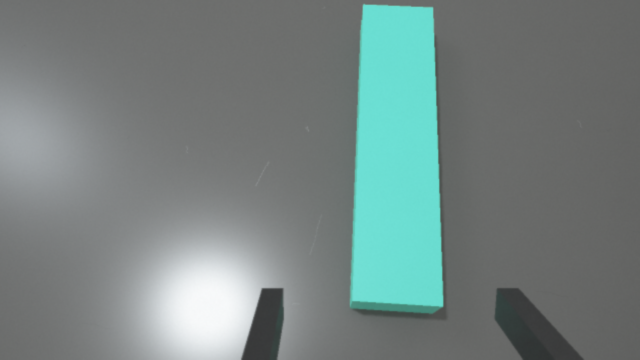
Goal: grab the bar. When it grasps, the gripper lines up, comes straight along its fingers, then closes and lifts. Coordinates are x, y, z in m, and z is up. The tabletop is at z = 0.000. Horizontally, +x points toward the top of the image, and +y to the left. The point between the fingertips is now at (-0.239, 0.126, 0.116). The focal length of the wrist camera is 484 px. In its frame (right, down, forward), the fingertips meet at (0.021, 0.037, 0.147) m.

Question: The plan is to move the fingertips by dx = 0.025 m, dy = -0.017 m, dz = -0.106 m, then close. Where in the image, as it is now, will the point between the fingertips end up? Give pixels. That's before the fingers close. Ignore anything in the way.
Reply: (393, 284)

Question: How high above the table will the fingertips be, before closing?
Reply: 0.009 m

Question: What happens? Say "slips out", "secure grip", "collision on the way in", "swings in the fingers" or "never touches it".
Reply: secure grip
